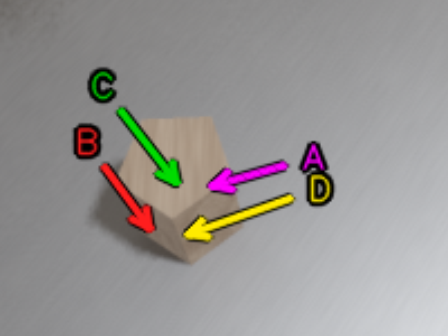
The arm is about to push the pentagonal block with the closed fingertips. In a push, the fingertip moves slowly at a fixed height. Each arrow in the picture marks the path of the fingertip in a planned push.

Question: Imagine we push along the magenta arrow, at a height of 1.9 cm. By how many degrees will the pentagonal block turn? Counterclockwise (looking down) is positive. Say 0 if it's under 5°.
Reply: 0
